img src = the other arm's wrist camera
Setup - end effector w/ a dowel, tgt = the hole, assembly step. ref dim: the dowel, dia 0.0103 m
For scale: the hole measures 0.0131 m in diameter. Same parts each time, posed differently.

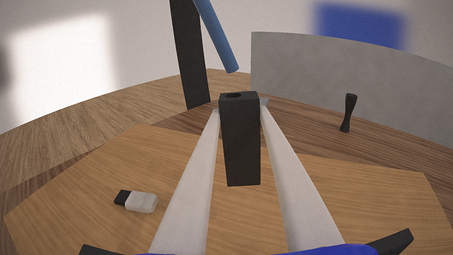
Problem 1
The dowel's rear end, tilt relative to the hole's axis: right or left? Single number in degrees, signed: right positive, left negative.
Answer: -18

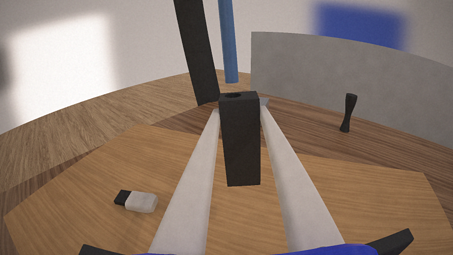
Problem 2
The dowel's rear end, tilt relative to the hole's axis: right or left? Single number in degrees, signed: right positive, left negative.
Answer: 0

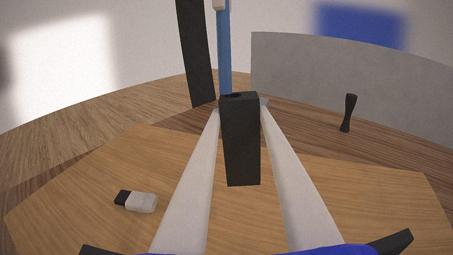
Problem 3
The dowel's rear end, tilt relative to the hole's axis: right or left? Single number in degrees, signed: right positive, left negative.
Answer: 3

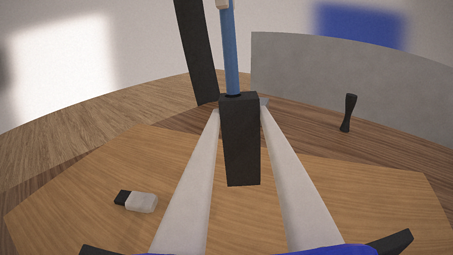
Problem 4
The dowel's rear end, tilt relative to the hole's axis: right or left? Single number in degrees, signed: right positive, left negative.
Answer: 0

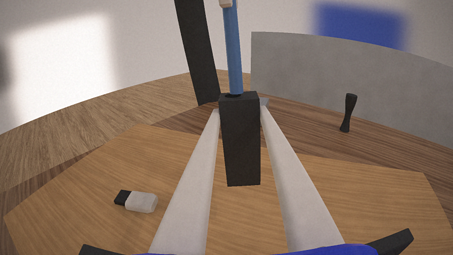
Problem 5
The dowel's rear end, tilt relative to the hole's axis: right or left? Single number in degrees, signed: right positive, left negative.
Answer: 0

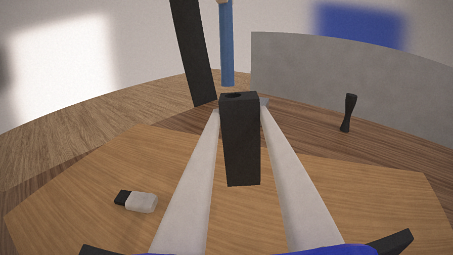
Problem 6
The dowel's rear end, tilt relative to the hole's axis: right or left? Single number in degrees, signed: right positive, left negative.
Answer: 3

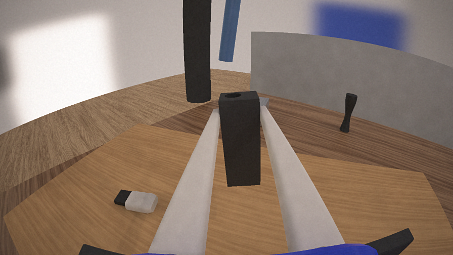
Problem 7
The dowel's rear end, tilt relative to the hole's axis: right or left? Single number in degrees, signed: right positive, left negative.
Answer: 12

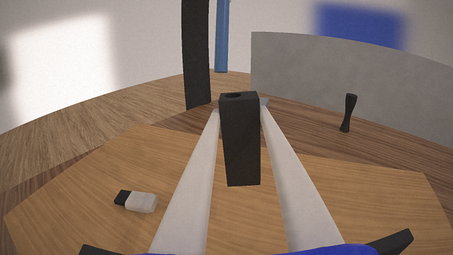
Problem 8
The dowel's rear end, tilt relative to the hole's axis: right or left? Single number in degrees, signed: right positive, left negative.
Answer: 7
